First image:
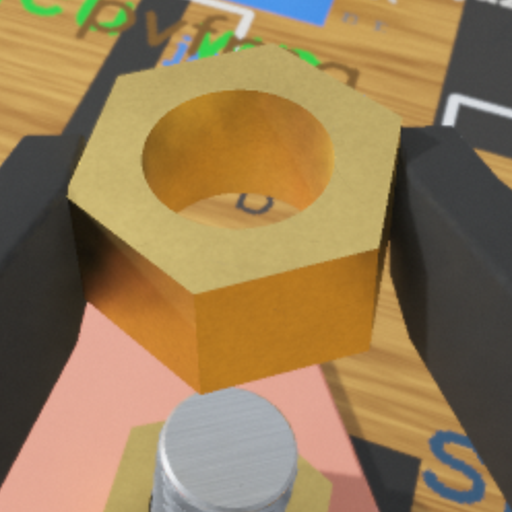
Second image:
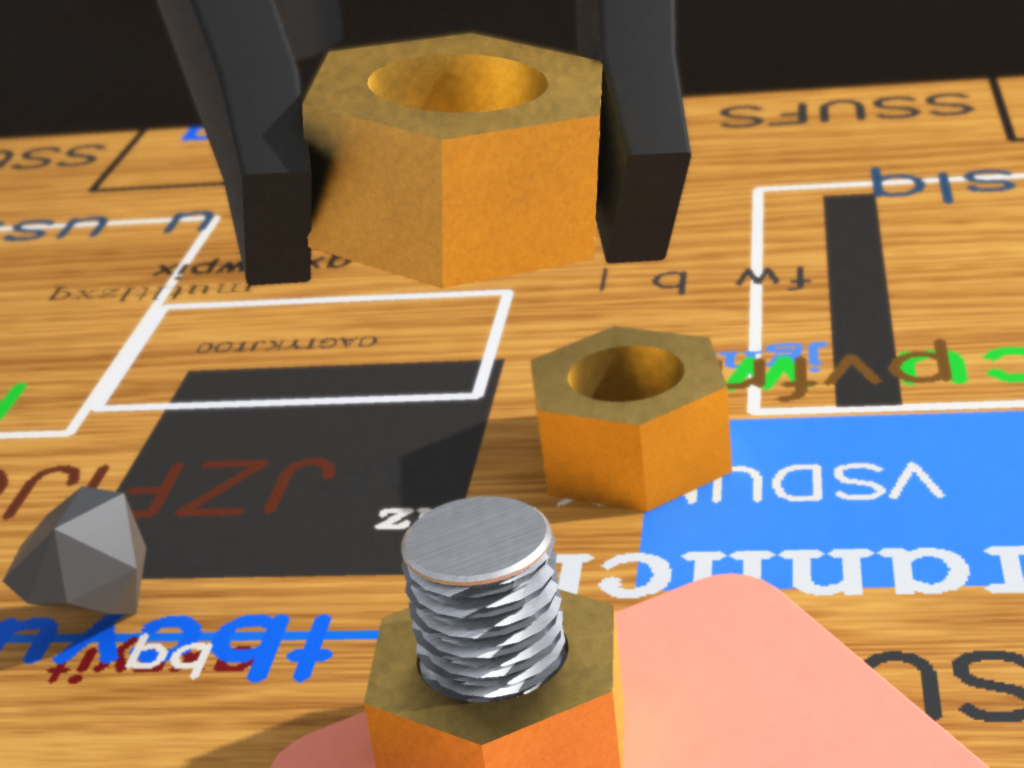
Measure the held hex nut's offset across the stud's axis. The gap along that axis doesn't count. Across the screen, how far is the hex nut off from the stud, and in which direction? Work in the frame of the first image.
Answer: 3.6 mm to the left
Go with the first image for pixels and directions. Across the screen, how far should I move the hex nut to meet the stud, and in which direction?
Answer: 3.6 mm to the right
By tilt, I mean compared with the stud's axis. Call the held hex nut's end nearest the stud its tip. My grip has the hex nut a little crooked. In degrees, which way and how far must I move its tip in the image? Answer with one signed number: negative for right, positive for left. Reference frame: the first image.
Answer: 7.3°
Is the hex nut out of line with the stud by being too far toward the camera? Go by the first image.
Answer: Yes
